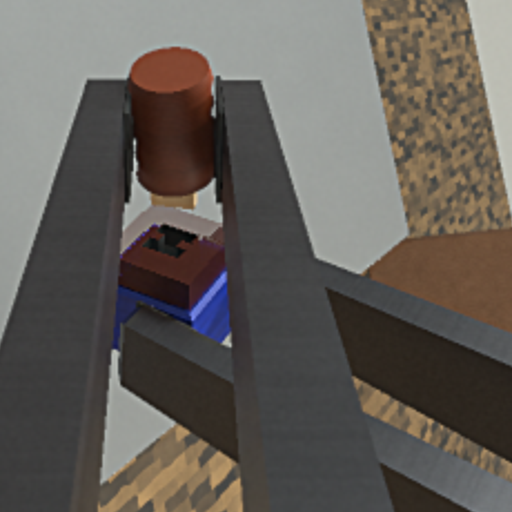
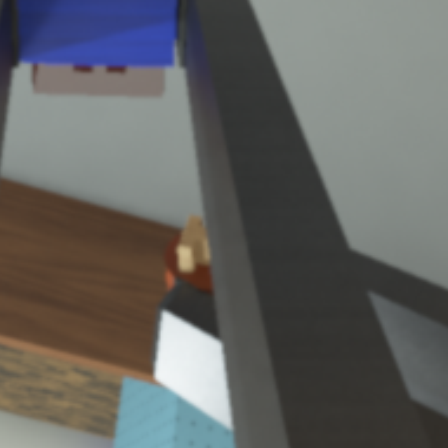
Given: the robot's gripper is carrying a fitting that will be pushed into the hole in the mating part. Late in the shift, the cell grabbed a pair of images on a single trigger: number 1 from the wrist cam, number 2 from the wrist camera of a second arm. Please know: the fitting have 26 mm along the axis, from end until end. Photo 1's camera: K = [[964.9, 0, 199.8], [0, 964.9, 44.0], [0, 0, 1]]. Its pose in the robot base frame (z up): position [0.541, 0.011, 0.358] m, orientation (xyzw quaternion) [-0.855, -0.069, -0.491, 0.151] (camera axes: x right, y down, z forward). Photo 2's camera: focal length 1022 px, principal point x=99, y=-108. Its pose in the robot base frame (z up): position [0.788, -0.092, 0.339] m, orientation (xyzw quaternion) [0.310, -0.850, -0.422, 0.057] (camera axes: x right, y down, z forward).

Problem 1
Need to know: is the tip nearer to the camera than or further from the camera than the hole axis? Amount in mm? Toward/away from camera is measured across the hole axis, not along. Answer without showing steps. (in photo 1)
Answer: 22 mm nearer
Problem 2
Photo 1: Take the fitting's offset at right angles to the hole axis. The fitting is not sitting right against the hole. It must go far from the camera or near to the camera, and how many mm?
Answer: Far from the camera, by 22 mm.
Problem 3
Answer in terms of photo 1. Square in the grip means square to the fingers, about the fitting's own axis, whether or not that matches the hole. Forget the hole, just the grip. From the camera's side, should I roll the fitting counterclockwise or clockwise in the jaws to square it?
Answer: counterclockwise
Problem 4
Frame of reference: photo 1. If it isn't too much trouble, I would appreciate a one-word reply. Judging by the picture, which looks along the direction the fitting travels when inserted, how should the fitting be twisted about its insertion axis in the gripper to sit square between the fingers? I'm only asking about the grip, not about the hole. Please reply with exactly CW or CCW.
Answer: CCW
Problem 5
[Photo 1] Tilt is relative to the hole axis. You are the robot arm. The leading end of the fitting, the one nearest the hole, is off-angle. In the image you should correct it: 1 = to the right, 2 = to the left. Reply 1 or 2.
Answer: 2
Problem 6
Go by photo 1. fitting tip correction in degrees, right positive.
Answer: -2
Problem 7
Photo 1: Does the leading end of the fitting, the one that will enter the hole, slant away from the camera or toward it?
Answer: away
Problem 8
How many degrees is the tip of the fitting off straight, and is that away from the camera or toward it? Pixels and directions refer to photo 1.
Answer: 5°, away from the camera
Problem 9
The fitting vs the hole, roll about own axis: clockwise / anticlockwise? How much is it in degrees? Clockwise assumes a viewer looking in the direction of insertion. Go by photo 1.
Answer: 16 degrees anticlockwise
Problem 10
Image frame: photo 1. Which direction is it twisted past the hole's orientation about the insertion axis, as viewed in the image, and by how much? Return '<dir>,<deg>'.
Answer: counterclockwise,16
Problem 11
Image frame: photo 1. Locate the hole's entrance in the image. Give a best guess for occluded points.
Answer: x=170, y=240
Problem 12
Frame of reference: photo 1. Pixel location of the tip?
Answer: x=178, y=194
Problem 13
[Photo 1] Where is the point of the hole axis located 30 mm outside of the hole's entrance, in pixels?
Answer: x=167, y=114
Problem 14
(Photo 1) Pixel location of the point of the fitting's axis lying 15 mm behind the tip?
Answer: x=173, y=123
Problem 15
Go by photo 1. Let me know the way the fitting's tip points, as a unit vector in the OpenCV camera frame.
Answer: [0.04, 0.86, 0.51]
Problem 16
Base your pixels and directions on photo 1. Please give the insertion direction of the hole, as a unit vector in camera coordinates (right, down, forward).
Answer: [0.00, 0.90, 0.43]
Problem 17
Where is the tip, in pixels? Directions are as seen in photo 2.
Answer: x=206, y=233
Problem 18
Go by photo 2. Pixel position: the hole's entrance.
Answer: x=101, y=56
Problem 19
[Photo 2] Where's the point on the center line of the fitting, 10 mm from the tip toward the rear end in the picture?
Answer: x=209, y=276
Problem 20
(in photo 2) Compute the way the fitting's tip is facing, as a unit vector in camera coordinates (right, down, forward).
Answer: [-0.10, -0.89, -0.45]
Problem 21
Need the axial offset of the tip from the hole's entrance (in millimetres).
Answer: 27
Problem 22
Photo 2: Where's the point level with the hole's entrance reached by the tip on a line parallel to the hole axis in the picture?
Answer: x=213, y=109
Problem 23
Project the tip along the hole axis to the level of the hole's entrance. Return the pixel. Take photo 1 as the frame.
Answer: x=180, y=313
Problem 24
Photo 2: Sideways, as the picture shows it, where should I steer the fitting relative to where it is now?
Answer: Further left
